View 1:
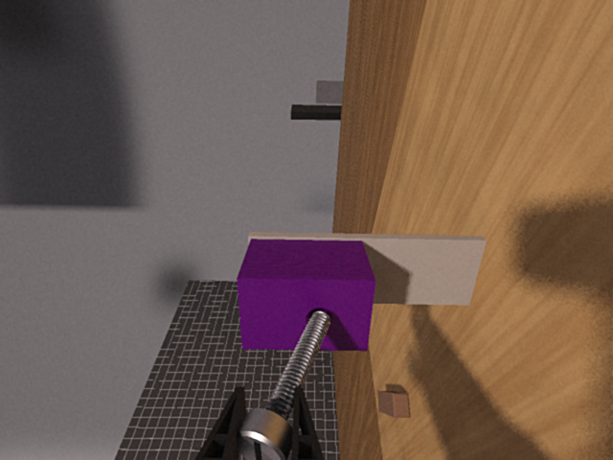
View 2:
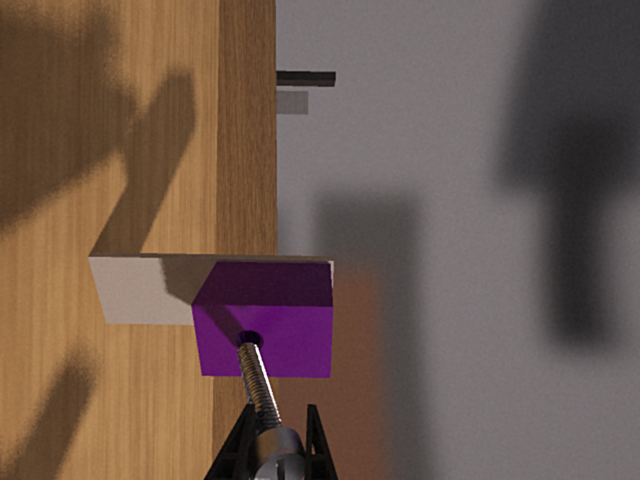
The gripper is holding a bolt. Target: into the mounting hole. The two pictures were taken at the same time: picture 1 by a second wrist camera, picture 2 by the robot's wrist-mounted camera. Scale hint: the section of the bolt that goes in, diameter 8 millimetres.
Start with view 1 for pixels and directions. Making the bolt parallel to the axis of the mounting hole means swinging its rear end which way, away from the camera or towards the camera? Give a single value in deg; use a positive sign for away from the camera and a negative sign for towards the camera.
-3.3

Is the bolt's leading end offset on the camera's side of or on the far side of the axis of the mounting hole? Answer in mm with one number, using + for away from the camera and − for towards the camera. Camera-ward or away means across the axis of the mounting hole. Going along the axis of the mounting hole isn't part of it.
-2.4

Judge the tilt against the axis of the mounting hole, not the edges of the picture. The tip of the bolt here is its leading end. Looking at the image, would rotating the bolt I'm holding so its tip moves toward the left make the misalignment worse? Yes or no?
No
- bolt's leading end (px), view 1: (321, 318)
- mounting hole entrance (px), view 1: (319, 318)
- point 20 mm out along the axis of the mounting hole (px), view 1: (321, 355)
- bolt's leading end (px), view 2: (247, 350)
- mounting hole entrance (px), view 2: (249, 341)
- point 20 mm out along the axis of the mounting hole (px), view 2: (238, 379)
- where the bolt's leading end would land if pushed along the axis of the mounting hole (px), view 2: (248, 345)
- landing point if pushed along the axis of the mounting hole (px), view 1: (321, 314)
